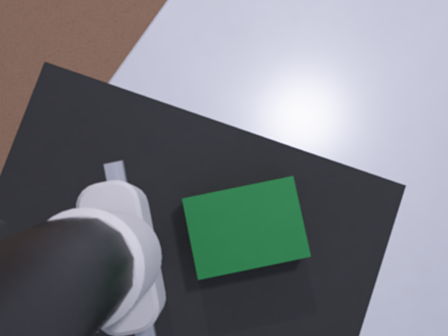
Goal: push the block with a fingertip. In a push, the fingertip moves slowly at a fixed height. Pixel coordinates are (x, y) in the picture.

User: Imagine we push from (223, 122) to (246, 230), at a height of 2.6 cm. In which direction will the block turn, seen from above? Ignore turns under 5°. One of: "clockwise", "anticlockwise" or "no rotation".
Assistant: no rotation
